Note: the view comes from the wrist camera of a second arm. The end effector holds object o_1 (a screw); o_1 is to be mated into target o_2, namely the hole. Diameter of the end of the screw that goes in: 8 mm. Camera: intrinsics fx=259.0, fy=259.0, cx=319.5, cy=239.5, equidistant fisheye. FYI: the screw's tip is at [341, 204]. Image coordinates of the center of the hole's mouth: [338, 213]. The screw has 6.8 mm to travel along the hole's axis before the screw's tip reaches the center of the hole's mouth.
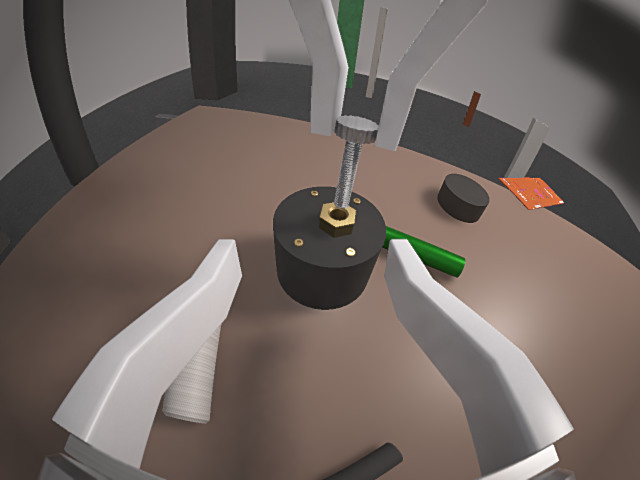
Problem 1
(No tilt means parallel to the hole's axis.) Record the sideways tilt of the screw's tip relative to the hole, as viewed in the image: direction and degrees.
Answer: Left, 2°
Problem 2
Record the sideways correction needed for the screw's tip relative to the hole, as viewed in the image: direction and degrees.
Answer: Right, 2°
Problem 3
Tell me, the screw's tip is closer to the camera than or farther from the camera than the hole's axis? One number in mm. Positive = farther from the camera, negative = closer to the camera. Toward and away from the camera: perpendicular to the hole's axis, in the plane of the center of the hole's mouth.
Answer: 0
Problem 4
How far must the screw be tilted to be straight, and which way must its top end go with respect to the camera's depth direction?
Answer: 4 degrees, top end toward the camera
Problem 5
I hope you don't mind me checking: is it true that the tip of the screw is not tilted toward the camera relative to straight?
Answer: No
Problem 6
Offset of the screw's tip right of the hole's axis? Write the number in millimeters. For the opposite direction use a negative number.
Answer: 1
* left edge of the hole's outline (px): [329, 211]
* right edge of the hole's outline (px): [346, 214]
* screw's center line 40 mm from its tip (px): [355, 134]
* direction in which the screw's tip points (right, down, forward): [-0.12, 0.70, 0.70]
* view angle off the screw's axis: 54°
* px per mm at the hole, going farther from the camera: 1.2
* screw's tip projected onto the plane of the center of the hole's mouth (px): [339, 213]
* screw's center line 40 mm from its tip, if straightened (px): [353, 135]
